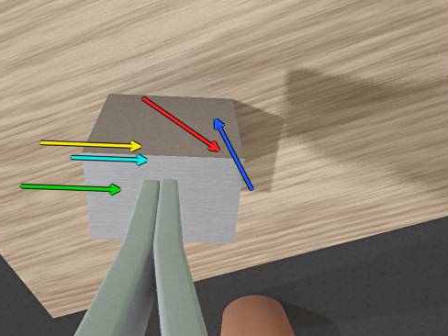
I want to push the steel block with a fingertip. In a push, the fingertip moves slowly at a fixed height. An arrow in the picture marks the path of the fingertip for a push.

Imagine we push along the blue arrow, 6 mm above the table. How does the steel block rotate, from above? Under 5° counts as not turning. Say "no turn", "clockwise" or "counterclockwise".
counterclockwise
